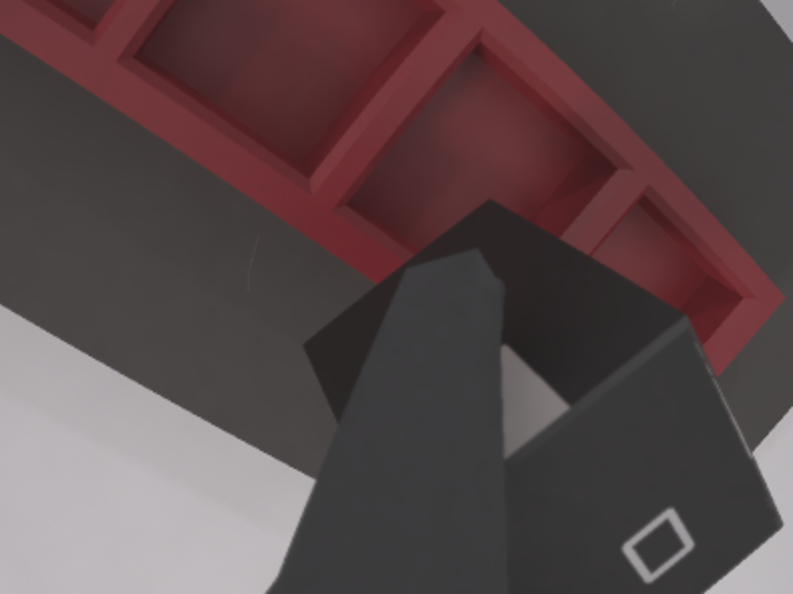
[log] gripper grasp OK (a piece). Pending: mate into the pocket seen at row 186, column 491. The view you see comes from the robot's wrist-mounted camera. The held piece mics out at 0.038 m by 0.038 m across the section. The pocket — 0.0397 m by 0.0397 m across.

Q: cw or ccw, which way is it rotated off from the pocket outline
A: cw

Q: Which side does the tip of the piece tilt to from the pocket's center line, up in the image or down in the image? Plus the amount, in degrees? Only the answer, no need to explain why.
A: down, 2 deg

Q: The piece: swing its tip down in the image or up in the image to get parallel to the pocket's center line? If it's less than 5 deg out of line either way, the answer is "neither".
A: neither

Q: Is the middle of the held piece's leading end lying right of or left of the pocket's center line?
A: left

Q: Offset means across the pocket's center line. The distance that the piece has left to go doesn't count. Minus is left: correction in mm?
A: 14.5 mm

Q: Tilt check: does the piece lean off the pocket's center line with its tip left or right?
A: left

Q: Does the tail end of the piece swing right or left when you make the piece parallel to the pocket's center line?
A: left

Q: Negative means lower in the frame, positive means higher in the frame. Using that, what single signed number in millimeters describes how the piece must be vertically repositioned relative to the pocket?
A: +22.1 mm

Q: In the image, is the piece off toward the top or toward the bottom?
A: Bottom

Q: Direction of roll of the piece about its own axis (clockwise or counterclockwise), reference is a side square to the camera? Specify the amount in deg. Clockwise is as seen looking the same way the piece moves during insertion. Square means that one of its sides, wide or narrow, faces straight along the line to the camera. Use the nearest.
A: clockwise, 4 deg

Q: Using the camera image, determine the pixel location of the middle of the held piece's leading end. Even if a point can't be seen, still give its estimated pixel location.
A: [456, 350]

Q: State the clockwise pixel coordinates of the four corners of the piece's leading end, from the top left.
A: [308, 343], [486, 204], [586, 358], [431, 481]

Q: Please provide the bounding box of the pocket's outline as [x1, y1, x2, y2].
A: [347, 41, 622, 318]

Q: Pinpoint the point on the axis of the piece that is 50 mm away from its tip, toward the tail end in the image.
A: [591, 504]

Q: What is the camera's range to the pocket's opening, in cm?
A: 15.9 cm

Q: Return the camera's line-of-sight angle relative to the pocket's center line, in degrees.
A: 23 deg

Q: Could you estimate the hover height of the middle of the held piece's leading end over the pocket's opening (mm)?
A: 24.6 mm

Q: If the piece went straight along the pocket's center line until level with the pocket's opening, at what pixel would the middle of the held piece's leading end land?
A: [421, 300]
